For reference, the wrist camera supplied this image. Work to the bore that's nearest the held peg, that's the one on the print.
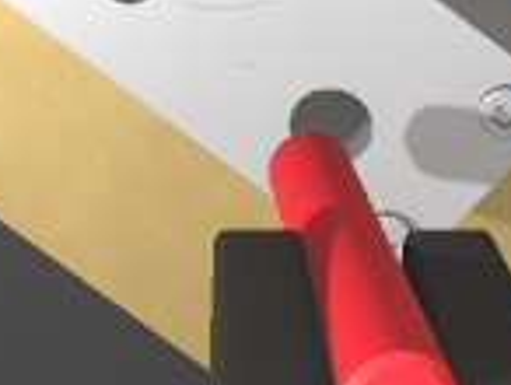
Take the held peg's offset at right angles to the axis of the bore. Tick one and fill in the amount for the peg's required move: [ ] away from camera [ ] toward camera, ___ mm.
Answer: Away from camera, 2.0 mm
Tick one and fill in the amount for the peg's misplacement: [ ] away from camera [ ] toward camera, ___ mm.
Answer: Toward camera, 2.0 mm
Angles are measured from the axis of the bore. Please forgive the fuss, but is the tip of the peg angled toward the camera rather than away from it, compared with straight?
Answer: No
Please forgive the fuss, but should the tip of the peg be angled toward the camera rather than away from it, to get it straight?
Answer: Yes
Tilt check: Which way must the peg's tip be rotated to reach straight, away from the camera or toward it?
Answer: The tip must be rotated 11° toward the camera.
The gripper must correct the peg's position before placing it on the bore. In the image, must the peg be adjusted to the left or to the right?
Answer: To the right
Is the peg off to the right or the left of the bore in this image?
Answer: The left
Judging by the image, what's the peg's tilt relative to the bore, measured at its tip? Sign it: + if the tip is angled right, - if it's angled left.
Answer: -12°
